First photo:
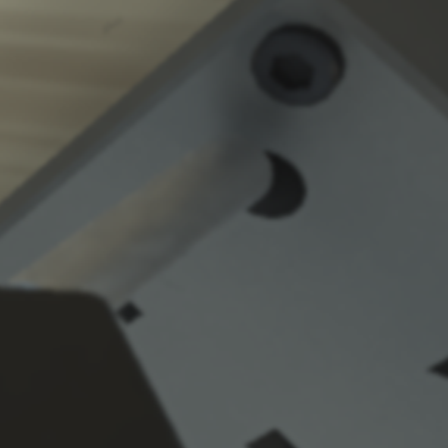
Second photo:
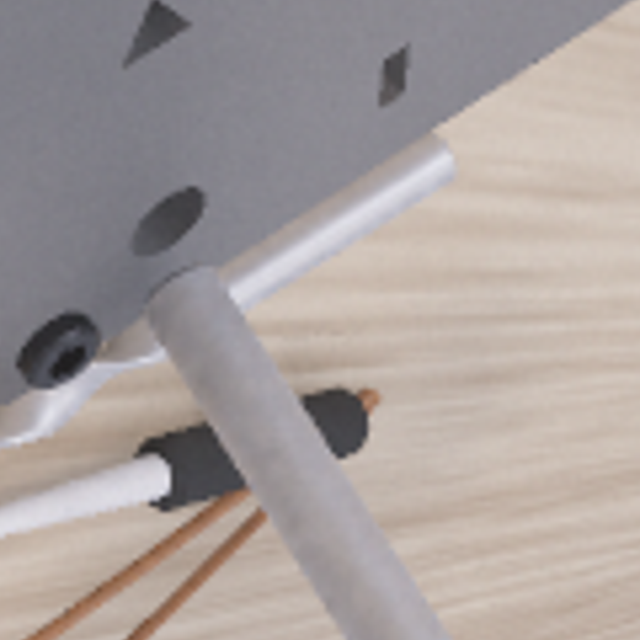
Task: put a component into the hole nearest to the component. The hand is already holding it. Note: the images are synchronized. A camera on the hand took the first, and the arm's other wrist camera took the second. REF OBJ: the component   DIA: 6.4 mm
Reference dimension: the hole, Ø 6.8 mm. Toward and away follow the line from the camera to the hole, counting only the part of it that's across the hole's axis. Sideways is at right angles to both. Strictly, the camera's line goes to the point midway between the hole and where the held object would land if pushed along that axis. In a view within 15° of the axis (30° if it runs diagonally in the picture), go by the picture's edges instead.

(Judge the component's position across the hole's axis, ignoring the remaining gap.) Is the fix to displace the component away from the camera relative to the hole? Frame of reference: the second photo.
No
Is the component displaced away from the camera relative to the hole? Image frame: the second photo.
Yes
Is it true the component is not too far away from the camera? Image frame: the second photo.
No
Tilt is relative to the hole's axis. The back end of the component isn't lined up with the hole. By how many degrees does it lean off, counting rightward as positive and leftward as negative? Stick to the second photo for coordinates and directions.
-7°
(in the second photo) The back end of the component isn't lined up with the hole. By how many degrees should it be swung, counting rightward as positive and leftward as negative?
+7°
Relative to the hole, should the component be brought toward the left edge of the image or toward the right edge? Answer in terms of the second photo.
It should be brought toward the right edge.
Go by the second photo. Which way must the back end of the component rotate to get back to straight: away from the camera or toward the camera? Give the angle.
Toward the camera, 6°
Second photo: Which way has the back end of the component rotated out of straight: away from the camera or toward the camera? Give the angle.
Away from the camera, 6°
